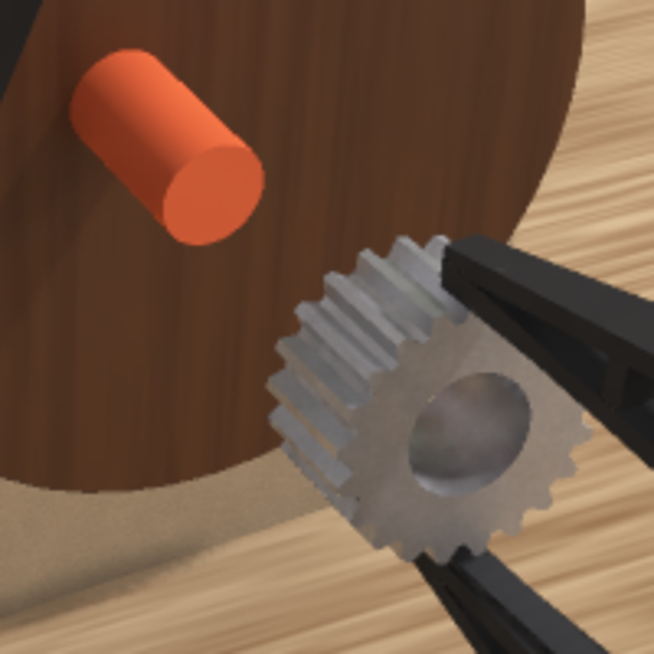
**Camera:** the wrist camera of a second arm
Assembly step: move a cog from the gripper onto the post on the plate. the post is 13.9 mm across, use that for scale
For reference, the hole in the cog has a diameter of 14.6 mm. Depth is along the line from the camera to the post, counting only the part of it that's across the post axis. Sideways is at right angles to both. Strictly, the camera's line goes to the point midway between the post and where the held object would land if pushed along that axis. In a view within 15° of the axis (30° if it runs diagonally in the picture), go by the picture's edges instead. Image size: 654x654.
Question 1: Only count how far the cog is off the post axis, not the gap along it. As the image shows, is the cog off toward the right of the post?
Yes
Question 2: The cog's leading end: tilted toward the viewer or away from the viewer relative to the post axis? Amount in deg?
10.0° away
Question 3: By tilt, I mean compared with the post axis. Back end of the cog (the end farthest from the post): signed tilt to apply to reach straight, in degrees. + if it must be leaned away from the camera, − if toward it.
10.0°
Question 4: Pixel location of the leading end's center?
(395, 365)
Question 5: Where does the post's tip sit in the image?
(213, 195)
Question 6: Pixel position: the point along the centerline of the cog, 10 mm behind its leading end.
(439, 406)
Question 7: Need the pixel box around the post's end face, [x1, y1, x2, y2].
[163, 145, 263, 244]
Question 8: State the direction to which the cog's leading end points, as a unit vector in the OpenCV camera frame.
[-0.38, -0.44, 0.81]
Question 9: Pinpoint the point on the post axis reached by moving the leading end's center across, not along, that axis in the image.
(388, 373)
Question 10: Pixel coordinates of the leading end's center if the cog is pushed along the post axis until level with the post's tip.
(219, 188)
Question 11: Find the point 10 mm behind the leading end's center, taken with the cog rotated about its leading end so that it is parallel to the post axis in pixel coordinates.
(445, 416)
